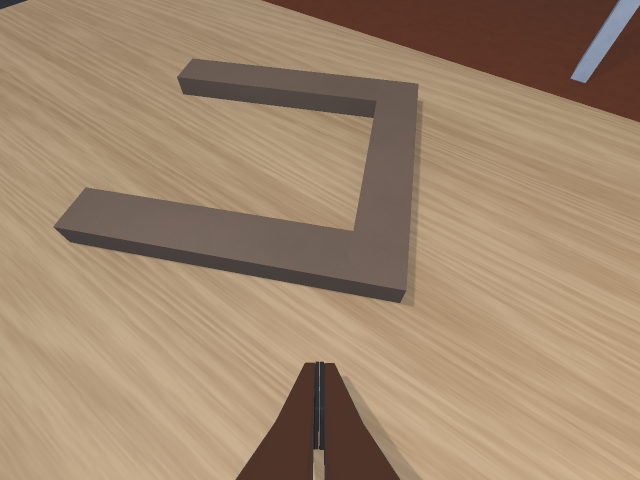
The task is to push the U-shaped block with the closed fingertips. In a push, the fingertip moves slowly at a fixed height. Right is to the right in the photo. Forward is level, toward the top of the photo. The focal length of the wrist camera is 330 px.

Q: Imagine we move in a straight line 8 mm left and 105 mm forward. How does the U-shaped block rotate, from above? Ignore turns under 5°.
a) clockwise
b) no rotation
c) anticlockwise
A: b

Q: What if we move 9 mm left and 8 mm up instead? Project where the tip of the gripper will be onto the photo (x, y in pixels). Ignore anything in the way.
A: (293, 373)

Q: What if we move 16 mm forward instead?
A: (319, 334)
